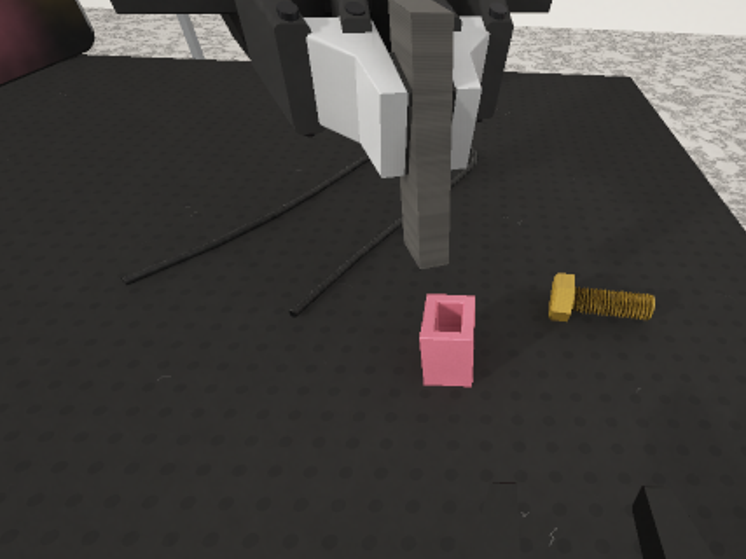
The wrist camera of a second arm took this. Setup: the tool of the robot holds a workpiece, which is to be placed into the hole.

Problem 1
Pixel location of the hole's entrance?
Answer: [448, 315]
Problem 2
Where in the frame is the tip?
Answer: [425, 253]
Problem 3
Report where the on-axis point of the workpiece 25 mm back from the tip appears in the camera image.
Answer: [424, 173]
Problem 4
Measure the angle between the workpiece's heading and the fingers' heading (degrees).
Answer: 71.5°
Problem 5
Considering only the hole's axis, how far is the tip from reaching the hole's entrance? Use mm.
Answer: 29.0 mm
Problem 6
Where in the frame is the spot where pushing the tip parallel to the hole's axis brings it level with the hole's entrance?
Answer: [430, 322]
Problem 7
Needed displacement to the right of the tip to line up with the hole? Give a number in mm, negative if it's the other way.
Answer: 6.9
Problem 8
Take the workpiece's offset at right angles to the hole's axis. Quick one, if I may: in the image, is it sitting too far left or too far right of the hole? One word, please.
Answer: left
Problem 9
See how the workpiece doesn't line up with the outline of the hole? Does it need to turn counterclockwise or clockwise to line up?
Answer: clockwise
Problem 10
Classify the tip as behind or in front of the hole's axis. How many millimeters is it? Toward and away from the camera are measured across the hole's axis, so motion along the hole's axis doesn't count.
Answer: In front, 3.4 mm
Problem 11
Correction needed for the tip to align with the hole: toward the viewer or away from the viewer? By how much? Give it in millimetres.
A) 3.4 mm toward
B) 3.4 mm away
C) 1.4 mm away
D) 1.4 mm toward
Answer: B
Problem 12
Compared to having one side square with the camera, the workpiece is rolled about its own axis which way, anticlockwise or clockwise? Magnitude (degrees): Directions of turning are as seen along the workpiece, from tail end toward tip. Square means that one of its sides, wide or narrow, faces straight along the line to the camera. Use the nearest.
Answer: Anticlockwise, 18.6°
